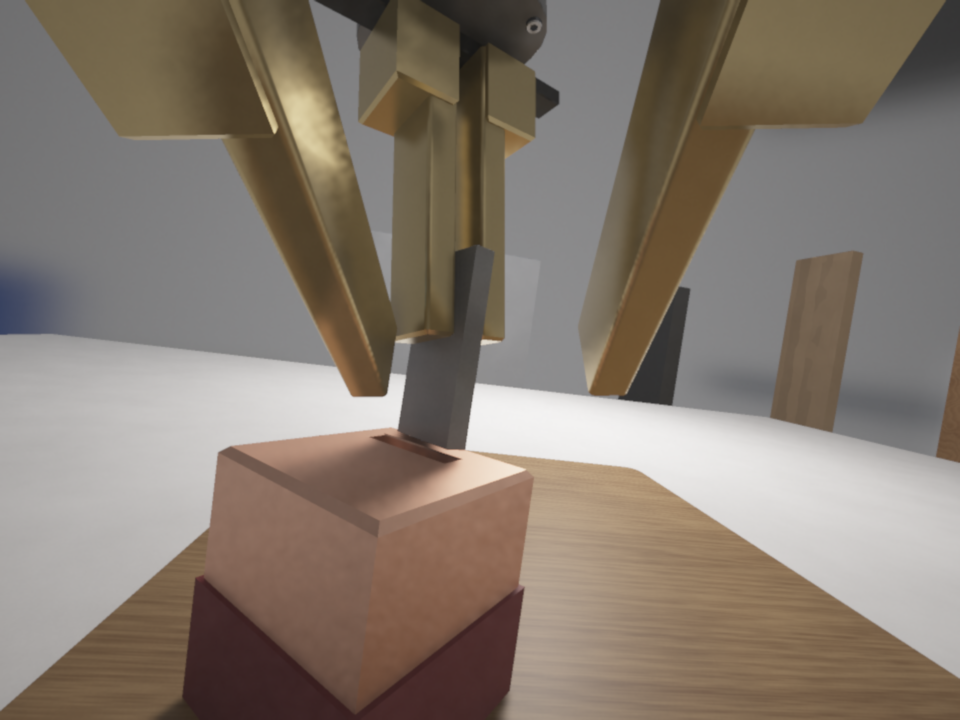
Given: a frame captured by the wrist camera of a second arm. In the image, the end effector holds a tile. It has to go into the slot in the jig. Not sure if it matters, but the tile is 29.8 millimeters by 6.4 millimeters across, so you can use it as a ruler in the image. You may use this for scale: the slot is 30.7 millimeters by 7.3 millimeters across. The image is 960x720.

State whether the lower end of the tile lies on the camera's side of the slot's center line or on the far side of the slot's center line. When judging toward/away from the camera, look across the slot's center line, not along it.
Far side

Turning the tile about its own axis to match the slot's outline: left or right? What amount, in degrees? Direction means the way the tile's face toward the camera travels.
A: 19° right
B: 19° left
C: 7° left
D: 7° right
A

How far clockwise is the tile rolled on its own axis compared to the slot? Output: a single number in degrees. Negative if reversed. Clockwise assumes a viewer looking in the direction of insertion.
19

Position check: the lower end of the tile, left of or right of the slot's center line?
Right

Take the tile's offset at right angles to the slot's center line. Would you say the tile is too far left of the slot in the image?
No

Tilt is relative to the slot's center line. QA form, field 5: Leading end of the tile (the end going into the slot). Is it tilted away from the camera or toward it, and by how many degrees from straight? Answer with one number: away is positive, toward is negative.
-6°

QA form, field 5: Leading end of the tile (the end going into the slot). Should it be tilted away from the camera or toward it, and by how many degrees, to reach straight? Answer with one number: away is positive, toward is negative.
6°

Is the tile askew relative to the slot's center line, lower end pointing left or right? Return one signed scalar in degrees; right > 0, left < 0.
-1
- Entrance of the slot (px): (411, 446)
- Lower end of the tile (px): (428, 440)
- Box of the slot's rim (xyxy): [366, 433, 461, 463]
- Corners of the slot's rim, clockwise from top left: (366, 435), (384, 433), (461, 459), (444, 463)
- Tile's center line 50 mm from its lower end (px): (453, 277)
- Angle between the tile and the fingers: 8°
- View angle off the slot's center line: 75°
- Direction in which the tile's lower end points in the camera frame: [-0.15, 0.99, -0.06]
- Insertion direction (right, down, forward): [-0.14, 0.99, 0.04]
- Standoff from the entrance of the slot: 2 mm
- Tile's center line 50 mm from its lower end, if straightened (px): (450, 274)
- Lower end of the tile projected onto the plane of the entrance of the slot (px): (427, 445)
